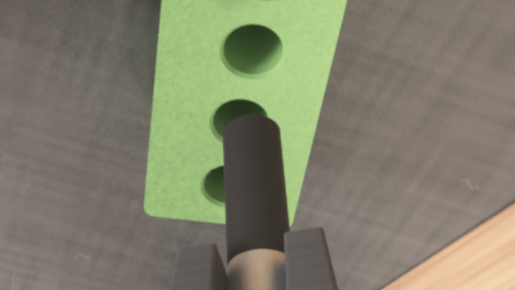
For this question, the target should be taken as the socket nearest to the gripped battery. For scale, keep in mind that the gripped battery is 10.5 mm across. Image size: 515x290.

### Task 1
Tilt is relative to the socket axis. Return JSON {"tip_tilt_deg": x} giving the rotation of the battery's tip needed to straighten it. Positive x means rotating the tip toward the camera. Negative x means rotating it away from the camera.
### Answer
{"tip_tilt_deg": -11}

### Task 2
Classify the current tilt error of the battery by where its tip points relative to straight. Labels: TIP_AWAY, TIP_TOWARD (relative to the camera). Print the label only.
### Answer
TIP_TOWARD

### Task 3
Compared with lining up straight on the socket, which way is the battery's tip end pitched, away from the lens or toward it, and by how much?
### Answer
Toward the lens, 11°

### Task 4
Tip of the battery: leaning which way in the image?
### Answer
Left

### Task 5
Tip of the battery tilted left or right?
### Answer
Left

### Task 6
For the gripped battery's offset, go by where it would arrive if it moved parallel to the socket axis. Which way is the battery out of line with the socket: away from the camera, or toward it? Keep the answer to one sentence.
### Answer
It is out of line toward the camera.
